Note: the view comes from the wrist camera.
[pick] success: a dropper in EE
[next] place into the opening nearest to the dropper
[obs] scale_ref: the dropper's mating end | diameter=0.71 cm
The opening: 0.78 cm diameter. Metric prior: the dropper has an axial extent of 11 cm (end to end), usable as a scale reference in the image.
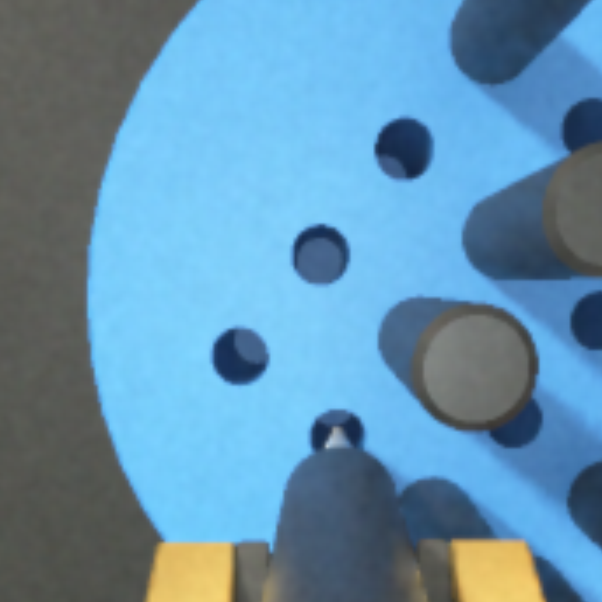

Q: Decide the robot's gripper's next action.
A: Shift the dropper 1 mm down in the image. Then guide it straight in.
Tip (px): [337, 432]
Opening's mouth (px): [337, 437]
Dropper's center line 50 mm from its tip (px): [340, 502]
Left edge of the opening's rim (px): [309, 437]
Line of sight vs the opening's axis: 7°
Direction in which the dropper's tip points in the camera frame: [0.02, -0.26, 0.96]
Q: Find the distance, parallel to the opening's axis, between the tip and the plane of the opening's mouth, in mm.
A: Can't tell exactly from nearly end-on: probably 0 to 8 mm. A look from the side would help.
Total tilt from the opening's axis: 1°
